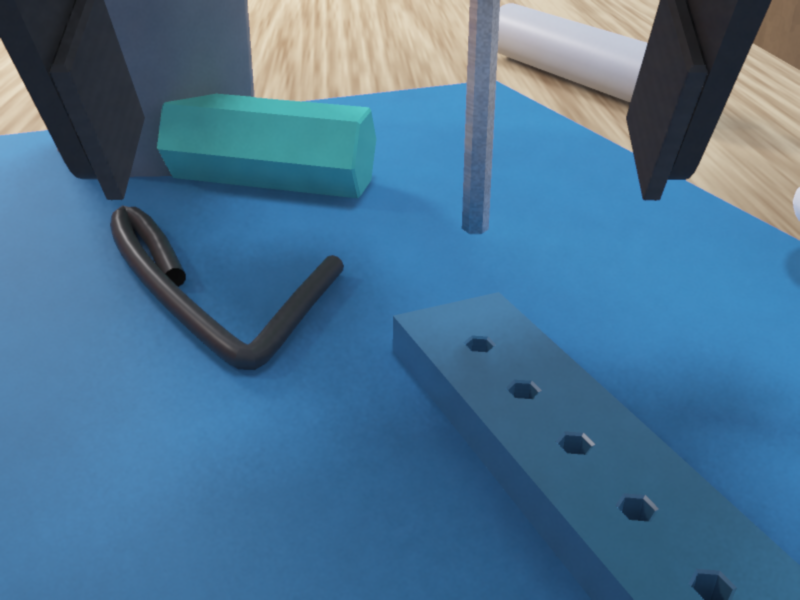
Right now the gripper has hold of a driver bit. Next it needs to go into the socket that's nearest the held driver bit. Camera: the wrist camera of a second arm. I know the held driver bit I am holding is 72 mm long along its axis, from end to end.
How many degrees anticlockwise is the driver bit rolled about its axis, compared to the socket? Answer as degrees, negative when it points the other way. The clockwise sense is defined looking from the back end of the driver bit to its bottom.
2
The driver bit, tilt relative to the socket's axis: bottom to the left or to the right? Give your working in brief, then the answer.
Bottom at (475, 230)
30 mm back along its center line: (482, 66)
If it were straight, that would be at (486, 68)
The difference has a component of 4.9 px to the left
At about 5.96 px/mm, that's 4.9 / 5.96 = 0.8 mm
Its back end leans asin(0.8 / 30) = 2° that way, so its bottom points to the right
Answer: Right
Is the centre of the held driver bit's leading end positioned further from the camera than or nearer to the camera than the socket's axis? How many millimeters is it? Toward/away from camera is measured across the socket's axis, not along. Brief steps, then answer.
Bottom at (475, 230), socket at (479, 343)
Gap along the axis ≈ 23.3 mm
Pushed straight in, it lands at (467, 335)
Its miss has a component of 7.2 px further from the camera
Scale that way ≈ 2.74 px/mm
Offset = 7.2 / 2.74 = 2.6 mm
Answer: 2.6 mm further
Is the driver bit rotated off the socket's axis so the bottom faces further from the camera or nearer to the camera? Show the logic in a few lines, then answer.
Bottom at (475, 230)
30 mm back along its center line: (482, 66)
If it were straight, that would be at (486, 68)
The difference has a component of 1.9 px further from the camera
At about 1.58 px/mm, that's 1.9 / 1.58 = 1.2 mm
Its back end leans asin(1.2 / 30) = 2° that way, so its bottom points nearer to the camera
Answer: Nearer
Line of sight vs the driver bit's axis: 67°
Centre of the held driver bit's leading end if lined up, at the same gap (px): (488, 237)
